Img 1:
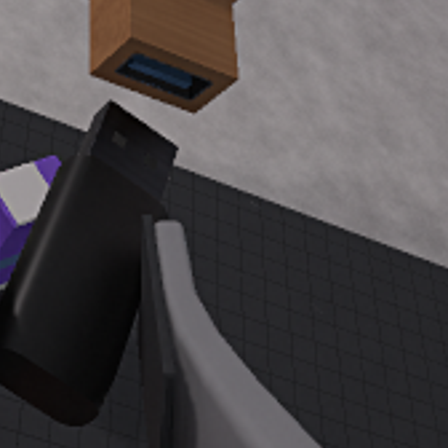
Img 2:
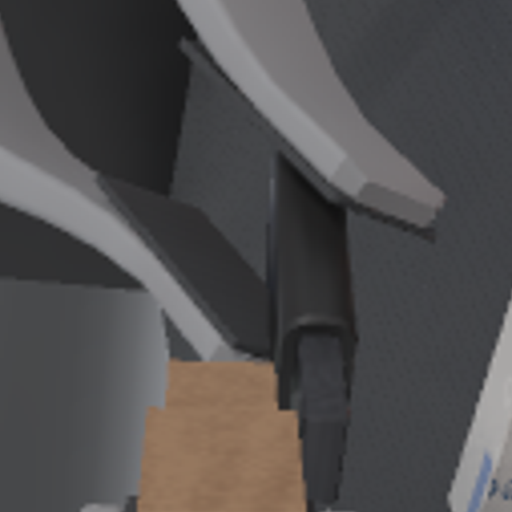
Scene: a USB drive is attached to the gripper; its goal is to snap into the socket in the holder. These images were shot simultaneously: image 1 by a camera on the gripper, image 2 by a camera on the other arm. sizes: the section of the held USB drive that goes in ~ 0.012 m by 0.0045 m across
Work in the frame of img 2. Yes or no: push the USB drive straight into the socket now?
No. Swing the USB drive's tail end 21° farther from the camera, pivoting on its tip. Shift the USB drive 9.8 mm left and 3.3 mm closer to the camera. Then push it straight in.

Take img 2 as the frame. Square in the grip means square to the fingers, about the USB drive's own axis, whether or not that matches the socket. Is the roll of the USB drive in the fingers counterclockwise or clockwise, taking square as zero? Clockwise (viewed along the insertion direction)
Clockwise
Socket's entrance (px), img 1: (164, 77)
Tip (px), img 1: (136, 130)
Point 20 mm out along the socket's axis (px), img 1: (169, 209)
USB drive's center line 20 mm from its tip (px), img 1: (96, 236)
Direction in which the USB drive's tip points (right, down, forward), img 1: [0.30, -0.61, 0.73]
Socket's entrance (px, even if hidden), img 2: (218, 446)
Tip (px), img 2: (320, 462)
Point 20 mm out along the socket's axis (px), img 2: (219, 367)
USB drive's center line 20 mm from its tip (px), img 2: (311, 325)
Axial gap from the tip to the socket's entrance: 2.2 mm
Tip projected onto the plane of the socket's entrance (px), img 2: (321, 471)
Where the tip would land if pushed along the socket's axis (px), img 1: (136, 117)
